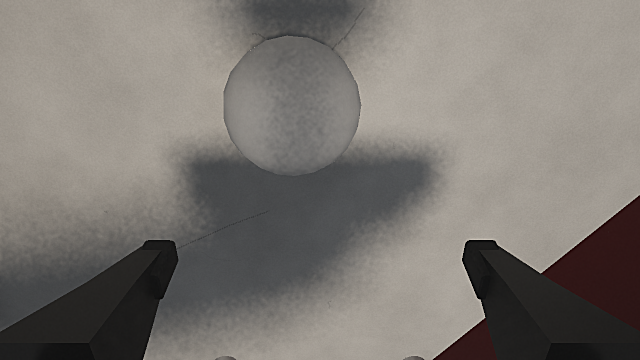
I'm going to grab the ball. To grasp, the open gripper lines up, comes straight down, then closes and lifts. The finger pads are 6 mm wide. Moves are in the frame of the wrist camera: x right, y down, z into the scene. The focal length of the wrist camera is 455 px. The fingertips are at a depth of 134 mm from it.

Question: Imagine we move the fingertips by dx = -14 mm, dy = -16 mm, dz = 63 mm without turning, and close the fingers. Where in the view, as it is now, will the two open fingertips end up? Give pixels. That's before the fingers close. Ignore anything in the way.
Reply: (190, 190) and (385, 190)

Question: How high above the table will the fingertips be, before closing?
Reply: 45 mm

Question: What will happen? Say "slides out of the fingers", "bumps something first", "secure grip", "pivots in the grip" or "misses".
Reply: misses

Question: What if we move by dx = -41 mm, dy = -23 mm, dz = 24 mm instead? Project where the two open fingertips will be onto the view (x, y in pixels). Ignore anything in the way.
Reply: (79, 174) and (321, 173)

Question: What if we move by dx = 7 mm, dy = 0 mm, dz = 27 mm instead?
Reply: (221, 239) and (459, 239)

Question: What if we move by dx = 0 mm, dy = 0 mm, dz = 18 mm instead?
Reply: (194, 242) and (446, 242)

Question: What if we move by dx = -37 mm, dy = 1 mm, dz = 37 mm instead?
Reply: (109, 237) and (332, 237)
